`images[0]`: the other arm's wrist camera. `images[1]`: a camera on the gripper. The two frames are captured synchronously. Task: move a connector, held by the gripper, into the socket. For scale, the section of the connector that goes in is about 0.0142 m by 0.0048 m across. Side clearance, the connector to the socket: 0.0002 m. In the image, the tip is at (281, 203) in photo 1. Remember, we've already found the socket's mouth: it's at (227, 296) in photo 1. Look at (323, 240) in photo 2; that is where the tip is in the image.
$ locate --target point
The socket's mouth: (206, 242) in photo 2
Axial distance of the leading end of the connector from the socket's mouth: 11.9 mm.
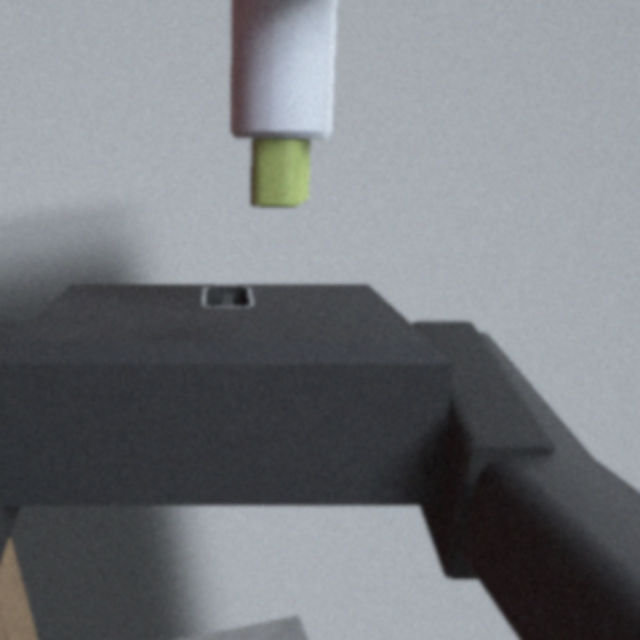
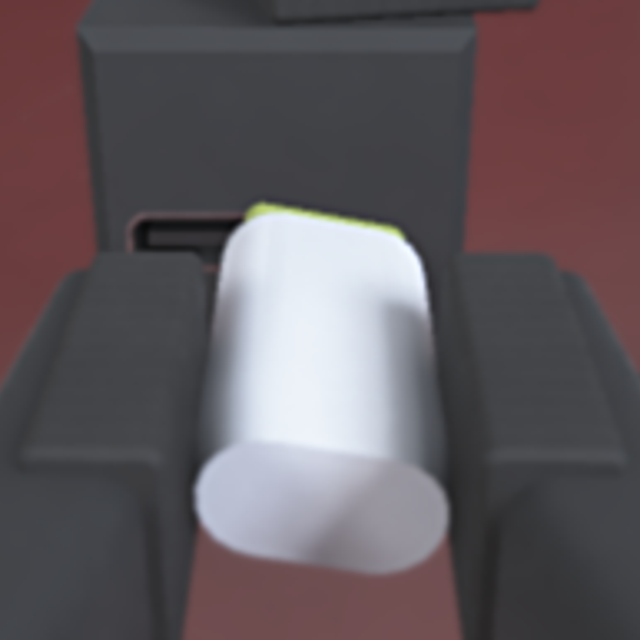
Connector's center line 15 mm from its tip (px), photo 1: (284, 47)
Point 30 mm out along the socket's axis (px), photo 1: (228, 30)
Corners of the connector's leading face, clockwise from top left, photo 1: (247, 207), (267, 198), (310, 199), (297, 208)
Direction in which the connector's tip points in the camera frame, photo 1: [0.00, 0.95, 0.30]
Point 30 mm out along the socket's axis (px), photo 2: (176, 395)
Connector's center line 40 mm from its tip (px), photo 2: (322, 498)
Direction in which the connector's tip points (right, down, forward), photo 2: [0.00, -0.50, 0.86]
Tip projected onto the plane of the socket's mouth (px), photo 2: (323, 190)
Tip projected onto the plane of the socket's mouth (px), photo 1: (278, 314)

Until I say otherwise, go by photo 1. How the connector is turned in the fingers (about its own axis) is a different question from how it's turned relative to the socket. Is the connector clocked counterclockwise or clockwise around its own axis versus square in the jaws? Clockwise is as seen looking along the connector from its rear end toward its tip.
Clockwise

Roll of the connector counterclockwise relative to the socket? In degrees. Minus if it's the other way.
-11

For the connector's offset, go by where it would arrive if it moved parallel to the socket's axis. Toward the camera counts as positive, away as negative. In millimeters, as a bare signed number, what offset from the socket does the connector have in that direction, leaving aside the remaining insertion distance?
11

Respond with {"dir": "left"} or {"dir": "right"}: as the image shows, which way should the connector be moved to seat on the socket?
{"dir": "left"}

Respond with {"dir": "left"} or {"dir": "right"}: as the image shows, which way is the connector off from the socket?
{"dir": "right"}

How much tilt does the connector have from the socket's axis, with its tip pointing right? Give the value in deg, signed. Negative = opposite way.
0

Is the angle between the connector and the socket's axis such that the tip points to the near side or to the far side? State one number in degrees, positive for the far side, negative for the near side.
0

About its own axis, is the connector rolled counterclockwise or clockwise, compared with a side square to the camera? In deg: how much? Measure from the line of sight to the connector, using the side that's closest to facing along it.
Clockwise, 7°
